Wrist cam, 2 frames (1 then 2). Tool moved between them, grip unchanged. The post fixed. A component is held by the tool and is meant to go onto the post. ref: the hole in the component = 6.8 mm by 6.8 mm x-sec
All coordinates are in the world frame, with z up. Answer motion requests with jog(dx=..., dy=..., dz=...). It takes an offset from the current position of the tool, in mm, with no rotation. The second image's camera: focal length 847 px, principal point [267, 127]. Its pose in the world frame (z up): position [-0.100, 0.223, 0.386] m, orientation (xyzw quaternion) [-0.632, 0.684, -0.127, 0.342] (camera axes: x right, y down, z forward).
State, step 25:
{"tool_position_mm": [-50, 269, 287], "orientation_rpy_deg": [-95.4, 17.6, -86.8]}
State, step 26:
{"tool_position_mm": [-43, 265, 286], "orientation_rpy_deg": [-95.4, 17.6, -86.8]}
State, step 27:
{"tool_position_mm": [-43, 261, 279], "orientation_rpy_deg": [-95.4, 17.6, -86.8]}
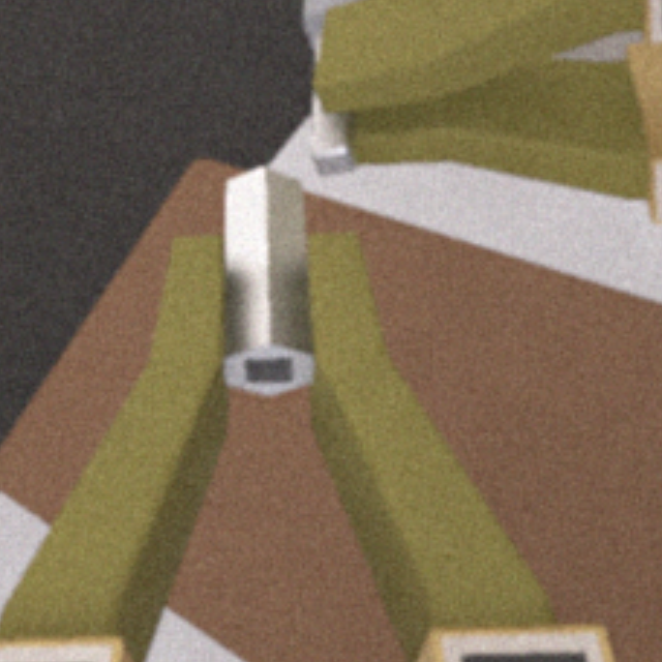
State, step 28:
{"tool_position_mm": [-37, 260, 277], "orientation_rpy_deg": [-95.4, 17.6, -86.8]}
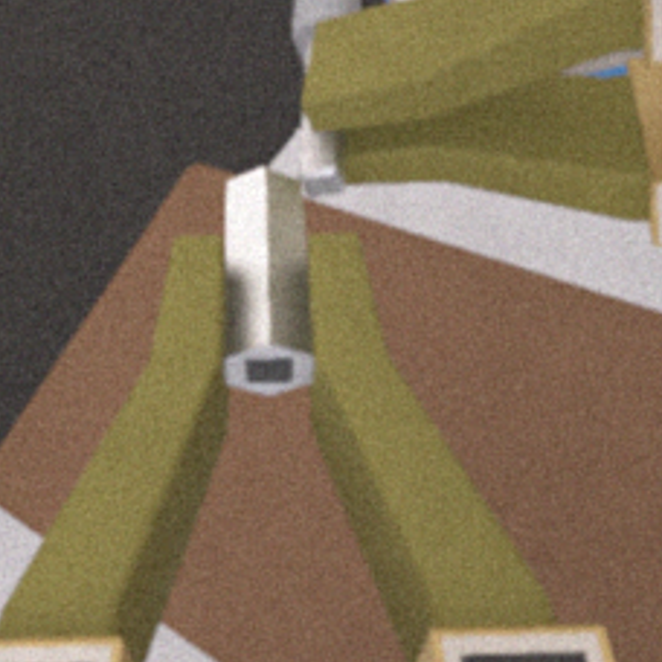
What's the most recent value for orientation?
[-95.4, 17.6, -86.8]

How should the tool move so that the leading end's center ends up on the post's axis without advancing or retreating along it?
jog(dx=0, dy=-9, dz=-1)
